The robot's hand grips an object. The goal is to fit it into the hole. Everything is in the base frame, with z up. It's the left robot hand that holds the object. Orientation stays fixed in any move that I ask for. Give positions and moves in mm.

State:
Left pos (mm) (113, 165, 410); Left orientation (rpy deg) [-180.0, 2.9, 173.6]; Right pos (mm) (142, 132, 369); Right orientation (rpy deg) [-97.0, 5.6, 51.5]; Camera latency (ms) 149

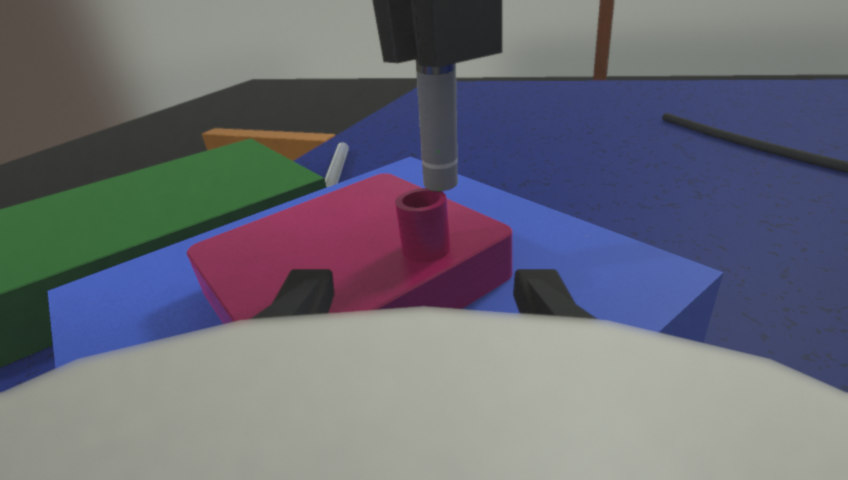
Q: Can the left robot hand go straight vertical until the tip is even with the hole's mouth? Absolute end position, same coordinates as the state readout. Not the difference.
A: (113, 165, 409)

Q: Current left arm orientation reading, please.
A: [-180.0, 2.9, 173.6]
